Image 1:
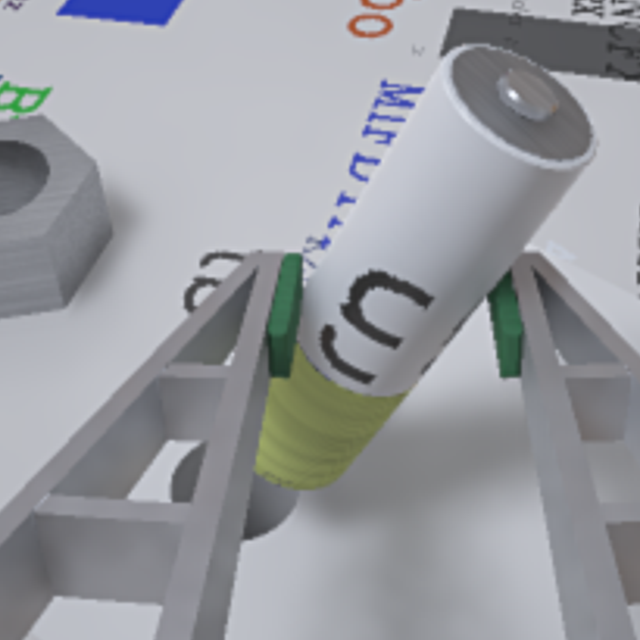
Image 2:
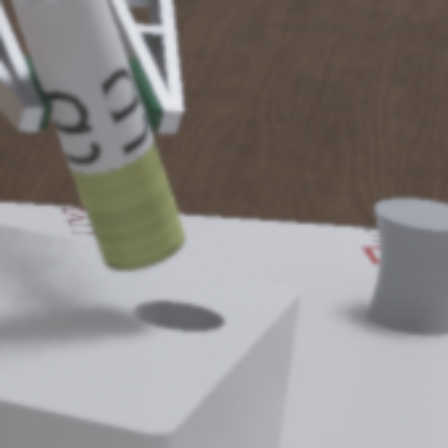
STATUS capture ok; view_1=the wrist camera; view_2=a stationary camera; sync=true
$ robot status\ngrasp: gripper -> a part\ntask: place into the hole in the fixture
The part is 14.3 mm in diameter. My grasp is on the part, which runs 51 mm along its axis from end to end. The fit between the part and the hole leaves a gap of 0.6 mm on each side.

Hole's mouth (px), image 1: x=234, y=485
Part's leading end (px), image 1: x=289, y=434
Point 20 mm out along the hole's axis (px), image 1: x=213, y=381
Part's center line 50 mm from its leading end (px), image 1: x=523, y=101
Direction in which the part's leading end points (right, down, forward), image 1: [-0.43, 0.72, 0.55]
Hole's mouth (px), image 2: x=179, y=316
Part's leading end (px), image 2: x=145, y=251
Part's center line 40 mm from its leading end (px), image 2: x=71, y=36
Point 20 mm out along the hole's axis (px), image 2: x=193, y=201
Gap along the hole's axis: 11 mm
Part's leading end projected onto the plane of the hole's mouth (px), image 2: x=137, y=315
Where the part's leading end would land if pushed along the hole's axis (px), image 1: x=297, y=490
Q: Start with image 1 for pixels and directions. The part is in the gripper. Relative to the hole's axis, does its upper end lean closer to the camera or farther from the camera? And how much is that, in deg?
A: Closer, 6°
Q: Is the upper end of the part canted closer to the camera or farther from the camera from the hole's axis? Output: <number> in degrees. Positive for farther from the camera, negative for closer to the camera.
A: -6
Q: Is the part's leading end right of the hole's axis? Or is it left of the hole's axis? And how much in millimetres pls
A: Right, 7 mm
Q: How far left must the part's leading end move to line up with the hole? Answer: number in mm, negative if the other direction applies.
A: 7
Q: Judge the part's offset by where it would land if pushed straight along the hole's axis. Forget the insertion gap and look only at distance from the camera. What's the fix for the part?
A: Move it away from the camera.
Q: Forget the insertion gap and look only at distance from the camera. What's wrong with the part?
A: Too close to the camera.
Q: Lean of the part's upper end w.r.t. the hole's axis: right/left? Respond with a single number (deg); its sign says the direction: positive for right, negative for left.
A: 25
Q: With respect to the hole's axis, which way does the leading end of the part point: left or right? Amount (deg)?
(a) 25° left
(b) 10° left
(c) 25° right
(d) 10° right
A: a
